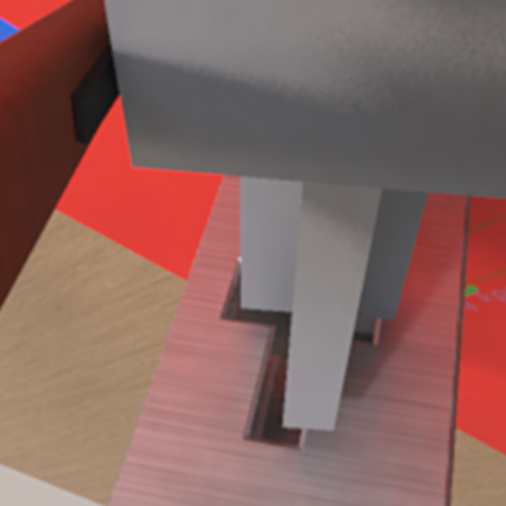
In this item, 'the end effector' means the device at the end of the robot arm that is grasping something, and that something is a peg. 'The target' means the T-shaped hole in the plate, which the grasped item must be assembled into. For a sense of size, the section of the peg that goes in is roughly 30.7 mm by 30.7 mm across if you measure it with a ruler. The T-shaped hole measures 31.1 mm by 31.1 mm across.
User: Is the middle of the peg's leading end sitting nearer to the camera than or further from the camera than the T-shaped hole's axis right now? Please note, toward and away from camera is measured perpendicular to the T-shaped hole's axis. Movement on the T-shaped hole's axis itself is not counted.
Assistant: Nearer
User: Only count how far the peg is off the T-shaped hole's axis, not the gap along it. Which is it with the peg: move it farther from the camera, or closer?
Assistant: Move it farther from the camera, 1.4 mm.
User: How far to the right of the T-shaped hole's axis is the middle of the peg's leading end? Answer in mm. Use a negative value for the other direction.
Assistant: 4.6
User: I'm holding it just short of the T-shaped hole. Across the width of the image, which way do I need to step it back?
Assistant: To the left.
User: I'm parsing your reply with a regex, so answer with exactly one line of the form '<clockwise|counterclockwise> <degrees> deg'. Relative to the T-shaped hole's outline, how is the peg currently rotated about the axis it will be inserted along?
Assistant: counterclockwise 7 deg
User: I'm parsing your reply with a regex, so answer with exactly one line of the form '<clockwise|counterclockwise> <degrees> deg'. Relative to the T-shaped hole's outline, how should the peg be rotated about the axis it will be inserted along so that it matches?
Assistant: clockwise 7 deg
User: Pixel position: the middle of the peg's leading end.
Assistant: [315, 338]
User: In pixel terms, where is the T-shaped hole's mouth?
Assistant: [293, 350]
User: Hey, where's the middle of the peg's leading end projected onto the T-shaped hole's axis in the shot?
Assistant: [291, 334]
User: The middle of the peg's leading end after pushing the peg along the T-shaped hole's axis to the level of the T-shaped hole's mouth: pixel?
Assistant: [317, 353]
